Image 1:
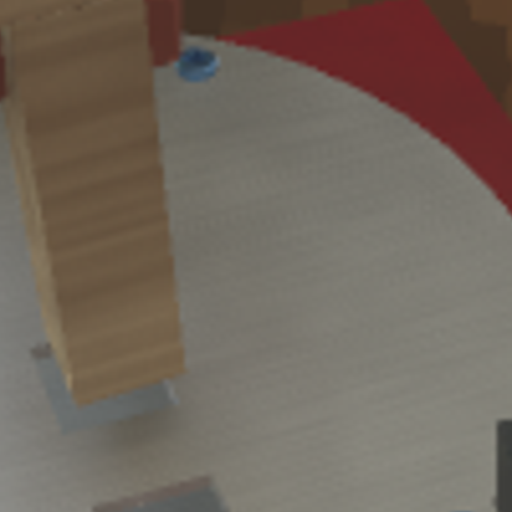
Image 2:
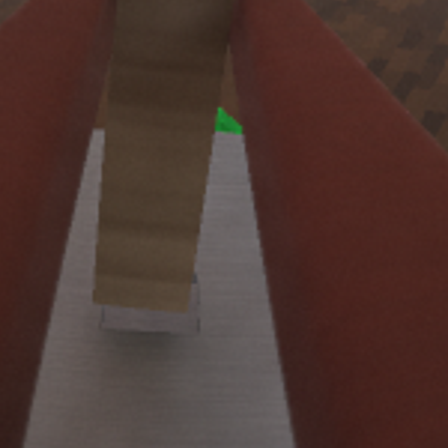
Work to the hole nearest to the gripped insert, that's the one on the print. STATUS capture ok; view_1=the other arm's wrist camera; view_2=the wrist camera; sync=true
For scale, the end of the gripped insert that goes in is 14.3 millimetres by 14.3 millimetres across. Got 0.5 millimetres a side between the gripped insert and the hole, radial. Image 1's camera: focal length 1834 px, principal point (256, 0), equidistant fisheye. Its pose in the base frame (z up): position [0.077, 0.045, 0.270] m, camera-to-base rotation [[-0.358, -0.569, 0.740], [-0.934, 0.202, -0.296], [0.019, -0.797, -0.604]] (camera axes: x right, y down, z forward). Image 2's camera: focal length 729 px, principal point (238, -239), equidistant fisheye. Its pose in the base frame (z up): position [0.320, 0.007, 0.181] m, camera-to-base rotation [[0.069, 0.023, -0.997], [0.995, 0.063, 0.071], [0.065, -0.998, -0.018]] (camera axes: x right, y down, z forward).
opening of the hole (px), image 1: (102, 375)
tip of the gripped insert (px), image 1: (113, 350)
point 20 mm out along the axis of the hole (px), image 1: (96, 266)
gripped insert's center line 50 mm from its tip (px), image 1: (67, 44)
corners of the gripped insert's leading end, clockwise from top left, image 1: (44, 327), (149, 296), (186, 373), (76, 407)
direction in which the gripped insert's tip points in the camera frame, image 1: [0.05, 0.79, 0.62]
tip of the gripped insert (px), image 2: (141, 279)
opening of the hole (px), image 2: (151, 300)
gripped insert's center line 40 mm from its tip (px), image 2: (165, 69)
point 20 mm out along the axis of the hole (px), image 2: (152, 208)
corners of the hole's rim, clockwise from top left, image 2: (107, 268), (197, 273), (199, 333), (99, 327)
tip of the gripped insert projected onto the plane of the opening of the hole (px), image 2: (141, 298)
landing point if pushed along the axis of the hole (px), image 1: (115, 374)

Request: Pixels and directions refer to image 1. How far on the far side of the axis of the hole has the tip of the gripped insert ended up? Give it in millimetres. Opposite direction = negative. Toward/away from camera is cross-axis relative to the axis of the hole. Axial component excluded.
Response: 0

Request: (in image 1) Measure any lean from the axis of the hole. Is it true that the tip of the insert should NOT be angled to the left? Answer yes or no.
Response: no

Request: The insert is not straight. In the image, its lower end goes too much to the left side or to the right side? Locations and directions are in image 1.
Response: right

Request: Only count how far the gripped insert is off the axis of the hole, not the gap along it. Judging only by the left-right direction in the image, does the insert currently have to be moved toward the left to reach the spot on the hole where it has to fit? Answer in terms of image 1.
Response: Yes

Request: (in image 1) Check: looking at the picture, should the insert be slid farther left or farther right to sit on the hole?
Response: Farther left

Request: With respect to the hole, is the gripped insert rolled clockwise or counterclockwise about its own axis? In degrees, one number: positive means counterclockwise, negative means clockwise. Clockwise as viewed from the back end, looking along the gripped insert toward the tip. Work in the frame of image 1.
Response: 0.0

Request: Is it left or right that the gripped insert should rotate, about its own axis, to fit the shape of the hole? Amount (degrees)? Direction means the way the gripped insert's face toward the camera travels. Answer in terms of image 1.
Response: 0.0 degrees

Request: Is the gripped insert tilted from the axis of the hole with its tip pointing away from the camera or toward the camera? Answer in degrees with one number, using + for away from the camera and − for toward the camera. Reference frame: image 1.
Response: +0.6

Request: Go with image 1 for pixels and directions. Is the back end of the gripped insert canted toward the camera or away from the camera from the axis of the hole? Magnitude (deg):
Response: toward, 0.6 degrees

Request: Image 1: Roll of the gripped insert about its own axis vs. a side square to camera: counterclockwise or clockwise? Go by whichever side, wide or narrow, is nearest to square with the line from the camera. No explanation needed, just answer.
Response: counterclockwise

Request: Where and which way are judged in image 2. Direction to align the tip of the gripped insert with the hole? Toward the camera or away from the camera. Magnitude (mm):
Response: 0 mm

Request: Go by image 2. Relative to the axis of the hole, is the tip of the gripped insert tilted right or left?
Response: left

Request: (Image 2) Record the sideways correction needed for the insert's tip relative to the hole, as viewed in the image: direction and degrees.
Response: Right, 3.9°
